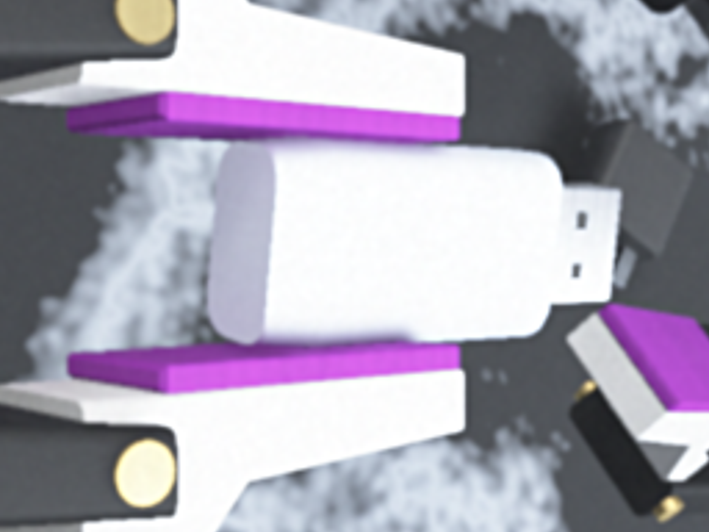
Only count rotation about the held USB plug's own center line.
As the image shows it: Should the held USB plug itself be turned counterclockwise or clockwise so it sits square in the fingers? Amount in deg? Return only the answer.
counterclockwise, 8.8 deg
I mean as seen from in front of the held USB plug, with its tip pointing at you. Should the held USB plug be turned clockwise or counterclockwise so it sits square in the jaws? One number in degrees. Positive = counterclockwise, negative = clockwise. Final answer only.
-8.8
